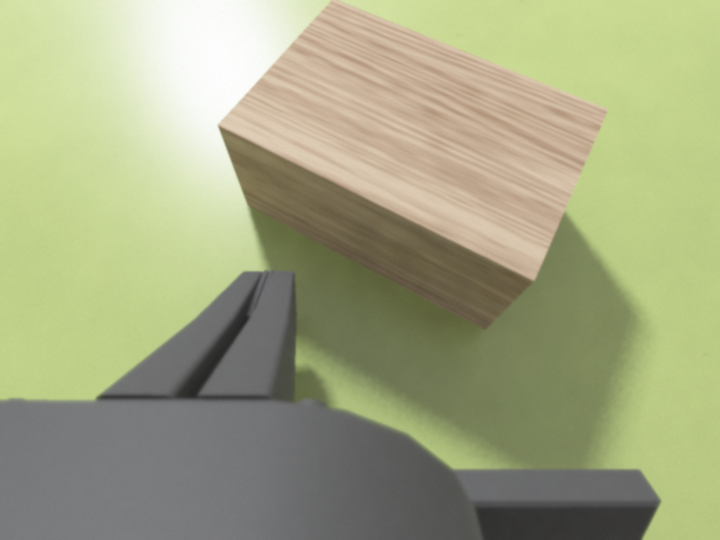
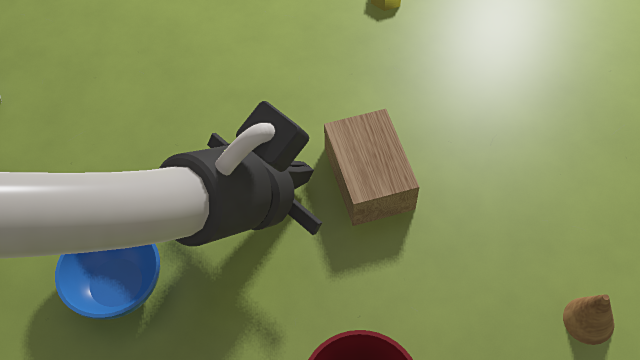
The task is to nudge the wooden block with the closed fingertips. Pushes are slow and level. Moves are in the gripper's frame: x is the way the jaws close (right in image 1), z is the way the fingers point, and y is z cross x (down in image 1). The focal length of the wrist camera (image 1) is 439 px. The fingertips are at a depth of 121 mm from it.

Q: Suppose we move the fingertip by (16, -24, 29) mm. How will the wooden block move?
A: It slides, and turns clockwise by about 15° (seen from above).

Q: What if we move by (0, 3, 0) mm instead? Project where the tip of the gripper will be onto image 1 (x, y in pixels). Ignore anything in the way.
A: (271, 300)

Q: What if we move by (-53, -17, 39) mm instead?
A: (128, 189)

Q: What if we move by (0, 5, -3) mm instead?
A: (270, 314)
